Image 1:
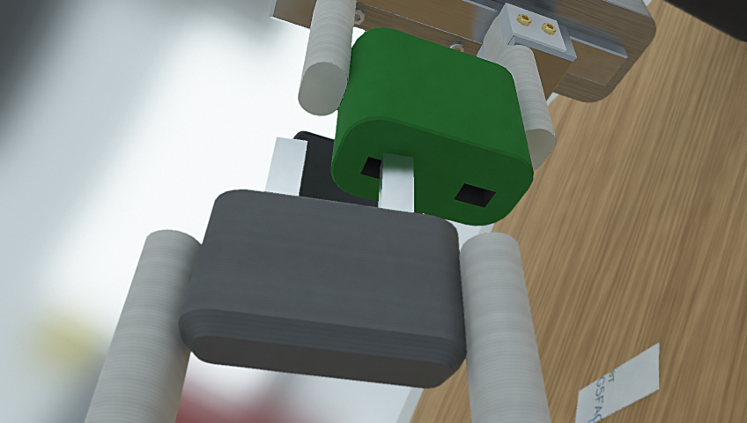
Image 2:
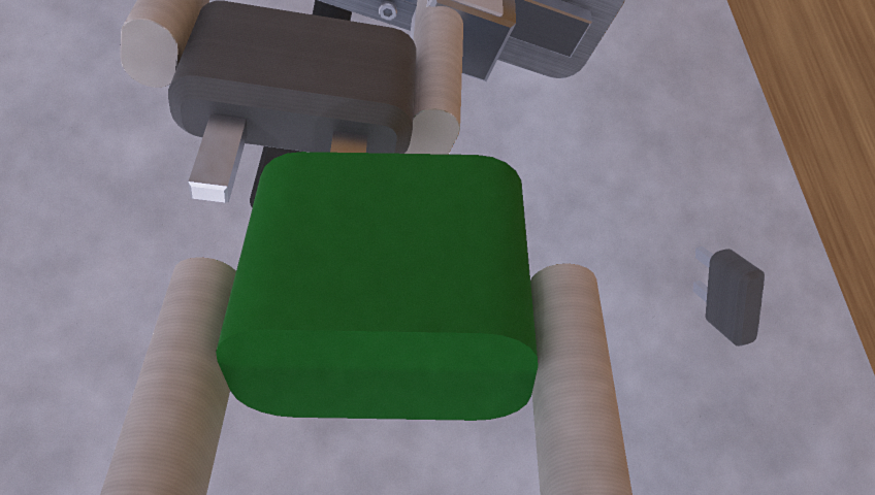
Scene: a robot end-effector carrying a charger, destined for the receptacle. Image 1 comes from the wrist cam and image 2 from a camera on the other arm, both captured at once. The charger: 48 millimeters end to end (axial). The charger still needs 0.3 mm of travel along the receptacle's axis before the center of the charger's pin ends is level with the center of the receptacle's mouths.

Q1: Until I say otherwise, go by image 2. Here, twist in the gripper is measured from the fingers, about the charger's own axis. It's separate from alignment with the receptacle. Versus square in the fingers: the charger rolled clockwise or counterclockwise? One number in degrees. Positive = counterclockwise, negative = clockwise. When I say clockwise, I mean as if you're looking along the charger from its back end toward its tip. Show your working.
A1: Across its tip, its midline runs from [188, 192] to [359, 213]
Square in the fingers, that would run from [188, 182] to [356, 222]
So it's rolled about 10° clockwise
=> -10
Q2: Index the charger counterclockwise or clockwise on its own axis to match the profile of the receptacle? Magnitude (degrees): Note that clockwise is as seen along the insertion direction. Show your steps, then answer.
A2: Across its tip, its midline runs from [188, 192] to [359, 213]
Matched to the receptacle, that would run from [191, 201] to [359, 204]
So it's rolled about 10° counterclockwise
=> 10° clockwise
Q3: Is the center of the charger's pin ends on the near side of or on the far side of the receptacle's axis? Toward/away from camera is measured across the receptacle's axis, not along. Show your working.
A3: Tip at [275, 202], receptacle at [392, 196]
Gap along the axis ≈ 0.3 mm
Pushed straight in, it lands at [274, 204]
Its miss has a component of 26.1 px to the far side
Scale that way ≈ 4.11 px/mm
Offset = 26.1 / 4.11 = 6.4 mm
=> Far side
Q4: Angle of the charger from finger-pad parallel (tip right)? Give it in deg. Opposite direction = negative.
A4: 2
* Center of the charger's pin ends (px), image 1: [344, 152]
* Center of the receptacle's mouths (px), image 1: [428, 183]
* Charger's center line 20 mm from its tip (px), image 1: [336, 226]
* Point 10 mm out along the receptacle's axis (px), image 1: [430, 217]
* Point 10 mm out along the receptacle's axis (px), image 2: [395, 155]
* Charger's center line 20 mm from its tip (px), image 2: [292, 124]
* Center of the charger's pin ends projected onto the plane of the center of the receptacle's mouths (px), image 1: [344, 151]
